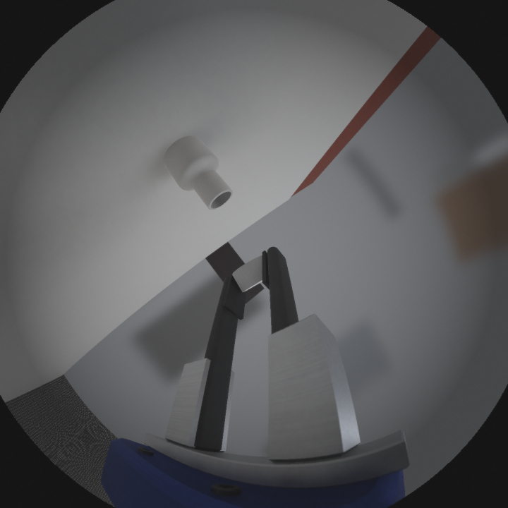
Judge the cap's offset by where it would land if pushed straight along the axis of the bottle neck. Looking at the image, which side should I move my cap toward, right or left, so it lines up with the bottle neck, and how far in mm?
Right, 11.5 mm
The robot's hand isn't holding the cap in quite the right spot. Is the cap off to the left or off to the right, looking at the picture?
It's off to the left.
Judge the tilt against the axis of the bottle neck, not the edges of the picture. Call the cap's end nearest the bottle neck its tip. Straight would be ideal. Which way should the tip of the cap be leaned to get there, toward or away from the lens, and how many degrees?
Toward the lens, 8.3°
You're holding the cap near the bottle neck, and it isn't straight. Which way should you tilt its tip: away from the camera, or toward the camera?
toward
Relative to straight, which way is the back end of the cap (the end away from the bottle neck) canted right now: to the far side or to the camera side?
Camera side
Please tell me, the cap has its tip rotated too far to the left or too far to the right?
Too far to the right.
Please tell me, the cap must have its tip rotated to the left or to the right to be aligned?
To the left.
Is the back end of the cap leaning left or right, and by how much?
Left, 6.7°
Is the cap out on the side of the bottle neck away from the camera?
Yes
